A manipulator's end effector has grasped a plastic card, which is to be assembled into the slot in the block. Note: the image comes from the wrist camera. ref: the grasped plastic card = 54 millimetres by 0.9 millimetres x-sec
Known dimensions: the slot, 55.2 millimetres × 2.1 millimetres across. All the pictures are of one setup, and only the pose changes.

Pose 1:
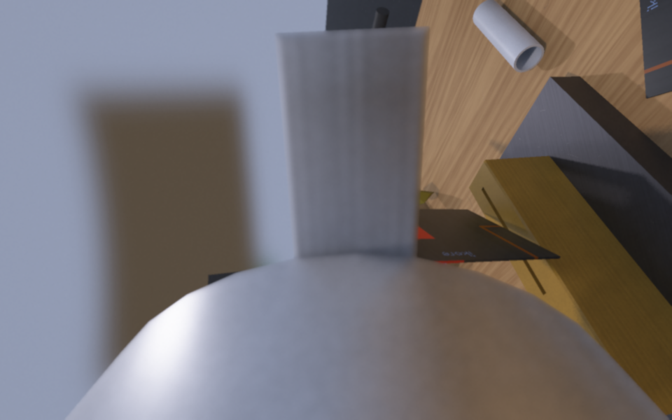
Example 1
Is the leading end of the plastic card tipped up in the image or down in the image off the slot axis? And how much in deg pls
4° down
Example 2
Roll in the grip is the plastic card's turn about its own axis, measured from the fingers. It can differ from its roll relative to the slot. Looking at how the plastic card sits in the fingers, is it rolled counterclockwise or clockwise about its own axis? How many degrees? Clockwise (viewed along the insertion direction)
2° counterclockwise
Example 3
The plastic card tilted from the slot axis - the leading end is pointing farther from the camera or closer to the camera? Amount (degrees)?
6° farther
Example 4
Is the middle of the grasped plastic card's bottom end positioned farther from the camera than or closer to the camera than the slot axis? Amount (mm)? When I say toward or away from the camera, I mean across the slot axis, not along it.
2.6 mm closer
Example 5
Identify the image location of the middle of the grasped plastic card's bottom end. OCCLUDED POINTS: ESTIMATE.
(506, 229)
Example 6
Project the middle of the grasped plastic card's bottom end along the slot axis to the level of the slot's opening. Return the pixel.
(513, 229)

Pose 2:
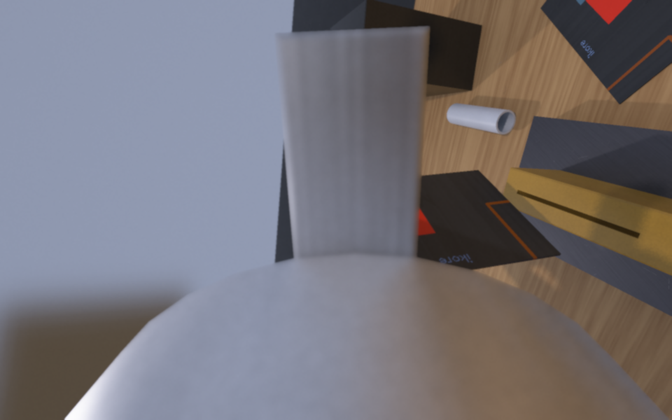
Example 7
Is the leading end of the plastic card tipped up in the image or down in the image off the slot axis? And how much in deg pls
7° up
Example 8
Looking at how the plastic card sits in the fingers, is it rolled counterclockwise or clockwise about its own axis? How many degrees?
19° clockwise
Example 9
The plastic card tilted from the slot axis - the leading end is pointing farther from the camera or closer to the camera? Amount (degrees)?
8° closer
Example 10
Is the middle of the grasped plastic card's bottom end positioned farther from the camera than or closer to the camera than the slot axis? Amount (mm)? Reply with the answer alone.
2.9 mm farther
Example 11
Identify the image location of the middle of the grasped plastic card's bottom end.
(513, 206)
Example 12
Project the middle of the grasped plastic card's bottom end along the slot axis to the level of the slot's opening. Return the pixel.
(561, 207)

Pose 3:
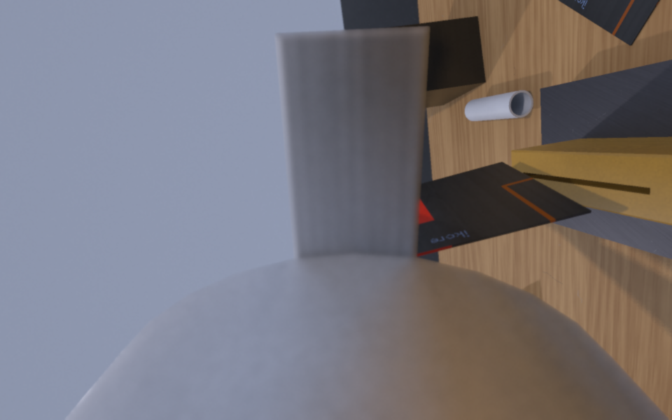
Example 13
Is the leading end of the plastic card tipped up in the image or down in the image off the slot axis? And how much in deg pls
5° up
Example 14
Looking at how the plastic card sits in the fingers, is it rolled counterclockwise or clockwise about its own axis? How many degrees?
2° clockwise
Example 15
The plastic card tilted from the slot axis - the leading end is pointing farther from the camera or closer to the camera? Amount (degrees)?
11° closer
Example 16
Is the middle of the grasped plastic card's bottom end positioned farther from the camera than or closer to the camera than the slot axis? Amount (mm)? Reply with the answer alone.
2.2 mm closer
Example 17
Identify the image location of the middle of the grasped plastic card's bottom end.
(538, 181)
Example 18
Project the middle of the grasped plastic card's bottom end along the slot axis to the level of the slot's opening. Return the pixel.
(576, 175)

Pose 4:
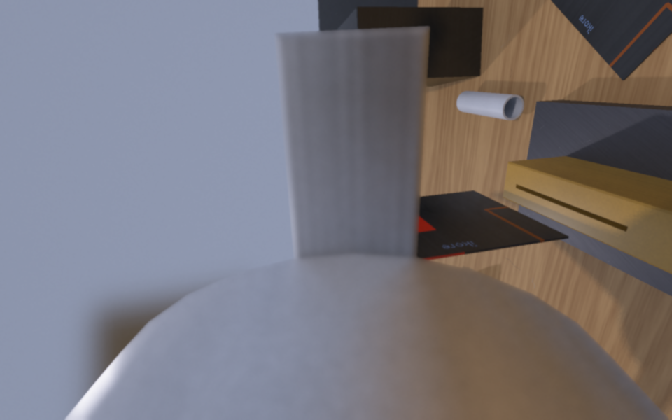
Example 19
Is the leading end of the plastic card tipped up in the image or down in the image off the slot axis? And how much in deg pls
0°
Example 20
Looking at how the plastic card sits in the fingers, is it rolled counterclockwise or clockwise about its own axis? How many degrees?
0°
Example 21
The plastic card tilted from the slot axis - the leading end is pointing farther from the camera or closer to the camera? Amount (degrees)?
0°
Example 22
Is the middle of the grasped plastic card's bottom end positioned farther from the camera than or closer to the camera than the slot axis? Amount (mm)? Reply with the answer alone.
0.0 mm
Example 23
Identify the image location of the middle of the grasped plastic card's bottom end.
(513, 210)
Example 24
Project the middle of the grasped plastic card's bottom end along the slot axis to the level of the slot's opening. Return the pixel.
(562, 203)

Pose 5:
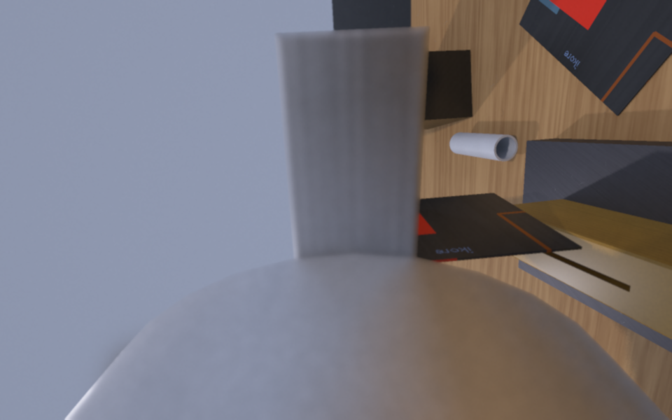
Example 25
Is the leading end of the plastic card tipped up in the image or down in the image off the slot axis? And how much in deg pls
2° down
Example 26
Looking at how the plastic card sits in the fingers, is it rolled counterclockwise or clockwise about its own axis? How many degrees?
0°
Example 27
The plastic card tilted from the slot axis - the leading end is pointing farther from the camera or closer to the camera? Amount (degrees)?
6° closer
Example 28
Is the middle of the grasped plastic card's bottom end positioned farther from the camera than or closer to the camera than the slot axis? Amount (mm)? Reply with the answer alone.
4.2 mm farther
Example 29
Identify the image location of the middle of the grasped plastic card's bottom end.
(529, 215)
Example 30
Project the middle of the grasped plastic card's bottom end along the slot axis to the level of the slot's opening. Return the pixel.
(536, 214)
